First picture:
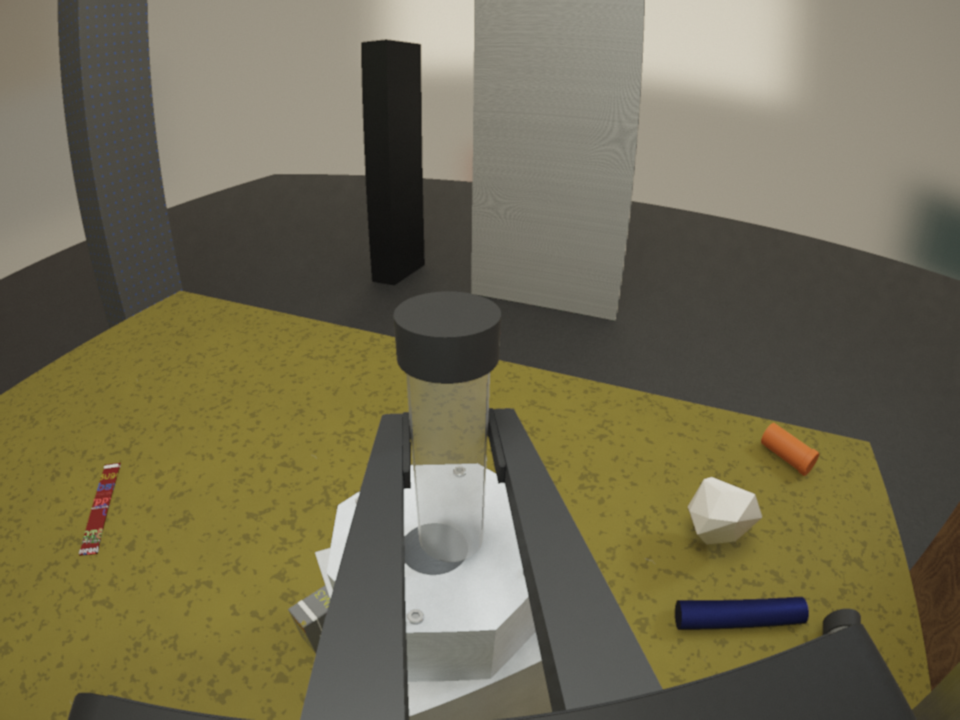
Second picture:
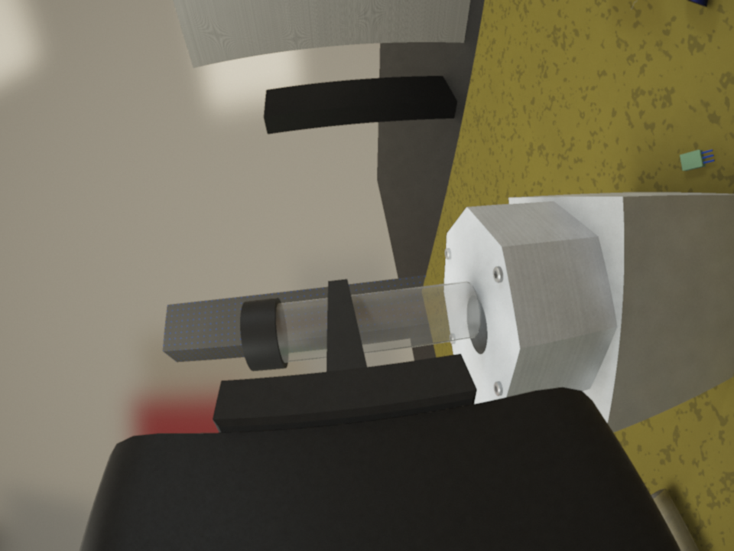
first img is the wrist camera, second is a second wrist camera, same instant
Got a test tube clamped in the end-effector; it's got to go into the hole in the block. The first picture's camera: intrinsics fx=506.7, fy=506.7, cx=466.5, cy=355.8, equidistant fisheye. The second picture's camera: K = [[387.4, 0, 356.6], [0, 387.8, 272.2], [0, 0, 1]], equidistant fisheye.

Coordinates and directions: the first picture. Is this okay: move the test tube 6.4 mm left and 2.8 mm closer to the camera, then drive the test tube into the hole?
Yes. It's already straight, so go ahead.
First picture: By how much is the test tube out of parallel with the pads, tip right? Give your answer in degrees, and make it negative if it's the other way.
0
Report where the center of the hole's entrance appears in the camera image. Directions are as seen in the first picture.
(433, 548)
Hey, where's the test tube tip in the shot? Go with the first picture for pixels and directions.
(451, 538)
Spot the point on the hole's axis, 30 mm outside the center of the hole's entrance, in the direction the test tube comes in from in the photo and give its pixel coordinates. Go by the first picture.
(430, 490)
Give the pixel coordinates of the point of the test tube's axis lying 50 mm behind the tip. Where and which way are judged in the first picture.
(449, 431)
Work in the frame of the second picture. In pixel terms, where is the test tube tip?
(471, 309)
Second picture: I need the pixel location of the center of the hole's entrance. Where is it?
(476, 325)
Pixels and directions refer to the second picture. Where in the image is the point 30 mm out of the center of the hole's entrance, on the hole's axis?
(405, 335)
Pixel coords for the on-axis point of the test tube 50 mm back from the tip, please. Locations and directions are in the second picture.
(348, 325)
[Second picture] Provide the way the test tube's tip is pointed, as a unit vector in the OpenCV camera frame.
[0.99, -0.12, 0.05]
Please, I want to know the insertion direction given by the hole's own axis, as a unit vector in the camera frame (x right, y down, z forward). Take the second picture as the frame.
[0.99, -0.12, 0.05]
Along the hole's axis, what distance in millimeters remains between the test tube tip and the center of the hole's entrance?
1.8 mm
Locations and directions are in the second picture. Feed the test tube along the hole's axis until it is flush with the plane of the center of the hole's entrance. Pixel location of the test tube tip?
(475, 308)
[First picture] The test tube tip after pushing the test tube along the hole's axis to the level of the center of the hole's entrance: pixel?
(451, 541)
